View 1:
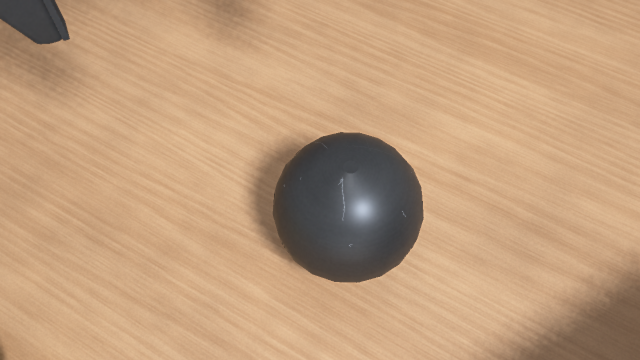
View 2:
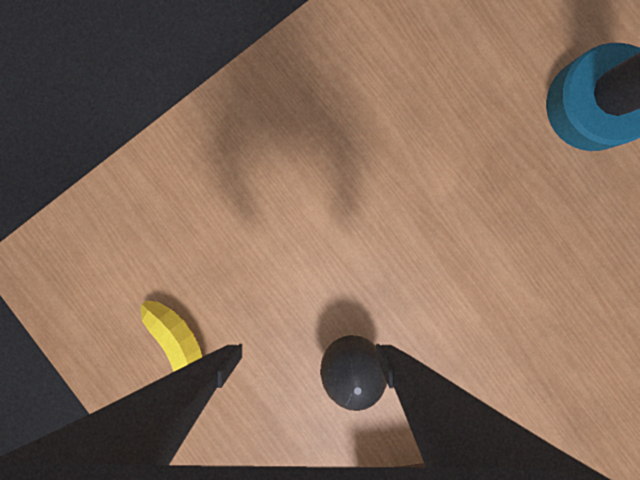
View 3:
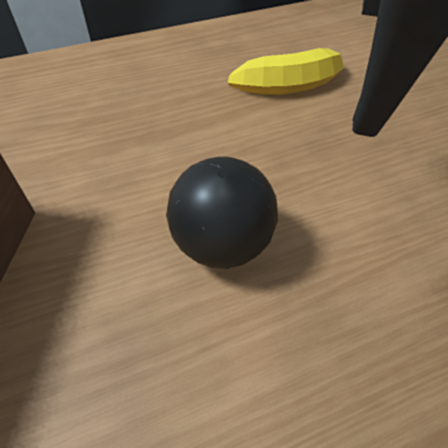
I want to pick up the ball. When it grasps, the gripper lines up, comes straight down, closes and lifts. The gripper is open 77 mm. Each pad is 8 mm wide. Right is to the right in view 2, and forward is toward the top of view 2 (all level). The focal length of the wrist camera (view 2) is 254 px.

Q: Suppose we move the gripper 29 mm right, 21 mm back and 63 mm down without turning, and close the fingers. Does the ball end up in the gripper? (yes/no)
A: no

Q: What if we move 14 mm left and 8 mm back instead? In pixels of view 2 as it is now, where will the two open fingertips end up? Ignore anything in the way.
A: (218, 363) and (351, 363)

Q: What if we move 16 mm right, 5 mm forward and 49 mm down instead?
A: (284, 315) and (384, 315)

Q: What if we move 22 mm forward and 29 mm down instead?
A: (256, 300) and (367, 299)

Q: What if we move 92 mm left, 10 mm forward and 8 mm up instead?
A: (71, 338) and (209, 338)
